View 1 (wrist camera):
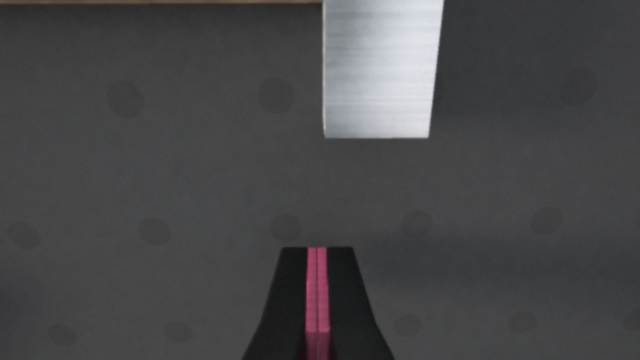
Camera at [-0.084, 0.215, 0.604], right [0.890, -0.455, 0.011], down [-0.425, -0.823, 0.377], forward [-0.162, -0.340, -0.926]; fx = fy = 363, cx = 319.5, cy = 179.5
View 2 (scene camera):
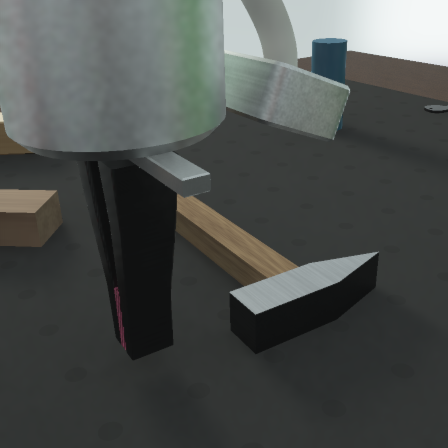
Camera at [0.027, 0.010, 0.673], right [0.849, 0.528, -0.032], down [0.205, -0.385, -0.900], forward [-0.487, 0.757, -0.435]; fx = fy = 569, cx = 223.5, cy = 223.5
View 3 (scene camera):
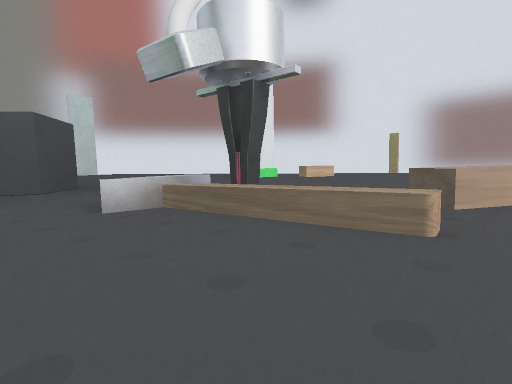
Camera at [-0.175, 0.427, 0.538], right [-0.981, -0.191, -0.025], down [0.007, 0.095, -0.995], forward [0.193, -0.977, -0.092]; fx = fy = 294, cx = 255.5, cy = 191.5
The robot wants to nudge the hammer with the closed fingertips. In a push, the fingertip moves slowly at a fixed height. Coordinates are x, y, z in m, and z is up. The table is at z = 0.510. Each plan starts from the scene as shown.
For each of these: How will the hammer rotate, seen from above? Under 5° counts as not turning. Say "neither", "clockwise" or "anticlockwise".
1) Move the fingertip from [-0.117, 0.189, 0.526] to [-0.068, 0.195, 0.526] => anticlockwise
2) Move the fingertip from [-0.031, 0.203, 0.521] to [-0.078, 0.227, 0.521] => neither
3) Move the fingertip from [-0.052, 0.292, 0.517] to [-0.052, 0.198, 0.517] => clockwise
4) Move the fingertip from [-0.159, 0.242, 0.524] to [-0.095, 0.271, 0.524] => clockwise
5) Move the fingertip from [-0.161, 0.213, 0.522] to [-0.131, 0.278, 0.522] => clockwise
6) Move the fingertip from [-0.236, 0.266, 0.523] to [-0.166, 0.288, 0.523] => clockwise
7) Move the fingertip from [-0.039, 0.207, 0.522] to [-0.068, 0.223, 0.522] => neither
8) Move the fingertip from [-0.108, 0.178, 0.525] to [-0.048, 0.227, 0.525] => anticlockwise
